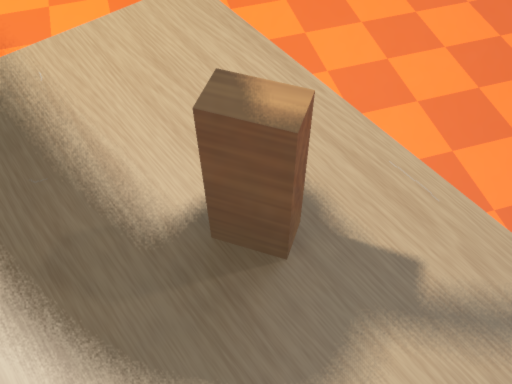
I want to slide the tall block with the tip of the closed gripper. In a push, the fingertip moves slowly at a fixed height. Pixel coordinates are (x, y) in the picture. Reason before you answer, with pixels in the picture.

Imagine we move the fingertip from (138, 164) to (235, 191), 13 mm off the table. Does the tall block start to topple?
Center of mass: (255, 174)
The push is 13 mm up, and the edge of the base is 20 mm past the center of mass.
Tipping takes table friction over about 1.5, and most tables have less.
Answer: No.
